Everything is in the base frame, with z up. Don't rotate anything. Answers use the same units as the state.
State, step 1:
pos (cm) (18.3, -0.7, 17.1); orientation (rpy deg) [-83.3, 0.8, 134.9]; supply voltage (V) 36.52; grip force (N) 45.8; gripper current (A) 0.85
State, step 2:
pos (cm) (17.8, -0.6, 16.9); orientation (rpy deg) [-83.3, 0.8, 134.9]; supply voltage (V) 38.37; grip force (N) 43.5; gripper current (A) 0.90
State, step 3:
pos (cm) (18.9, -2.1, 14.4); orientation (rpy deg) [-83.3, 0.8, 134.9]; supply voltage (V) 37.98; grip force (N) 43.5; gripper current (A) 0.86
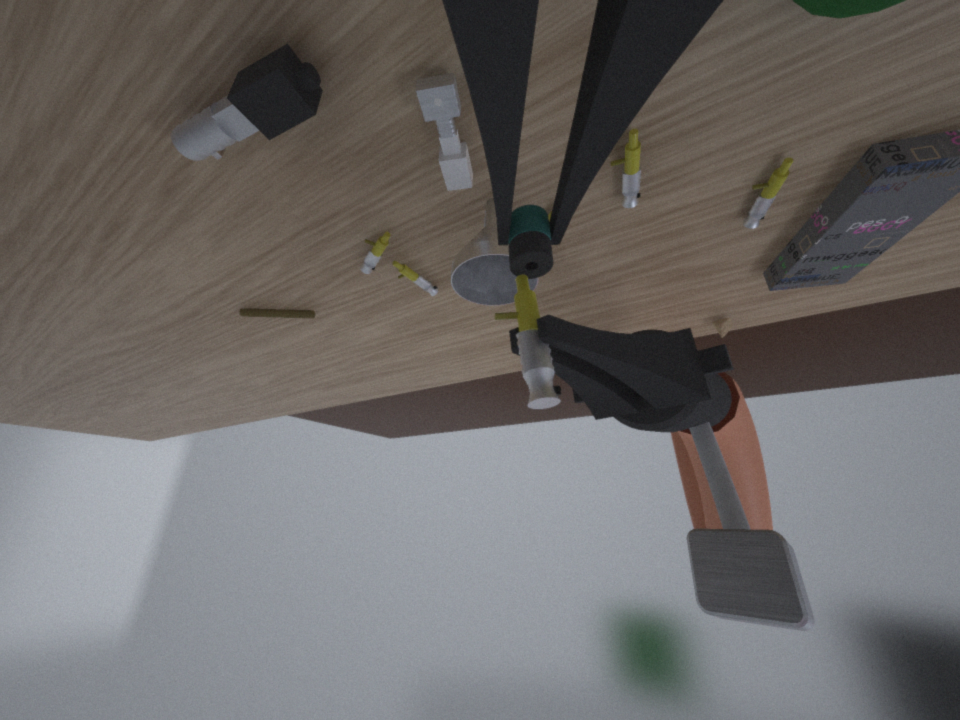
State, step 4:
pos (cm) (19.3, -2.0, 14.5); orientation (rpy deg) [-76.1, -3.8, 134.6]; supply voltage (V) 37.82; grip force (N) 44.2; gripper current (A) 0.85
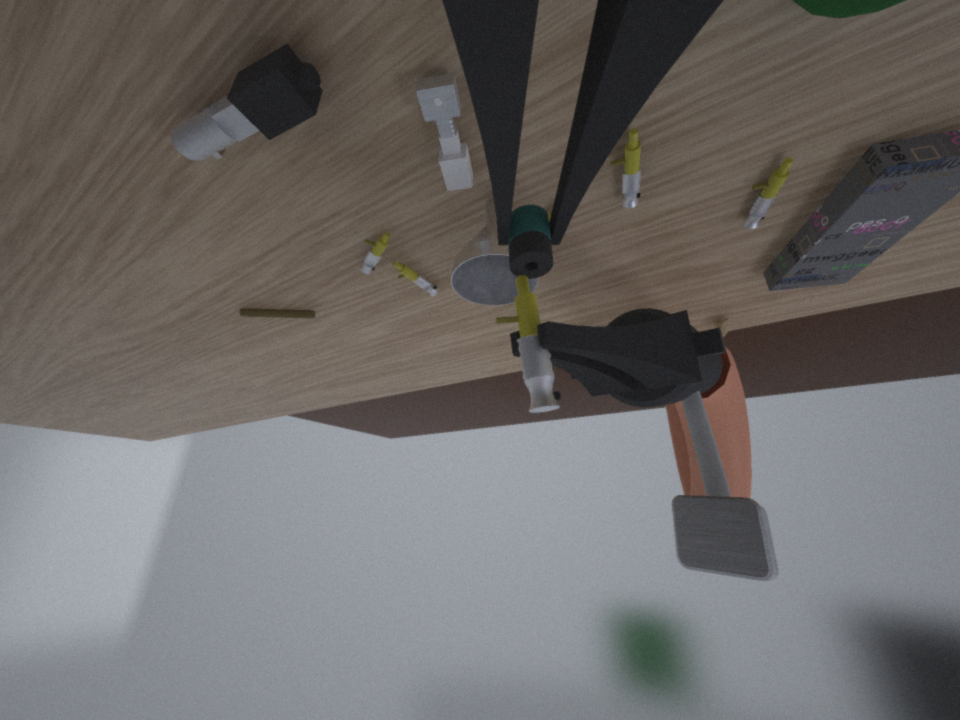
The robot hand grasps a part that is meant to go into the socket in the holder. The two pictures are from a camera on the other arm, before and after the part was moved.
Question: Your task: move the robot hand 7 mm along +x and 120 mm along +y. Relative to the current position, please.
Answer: (0.7, 12.0, 0.0)
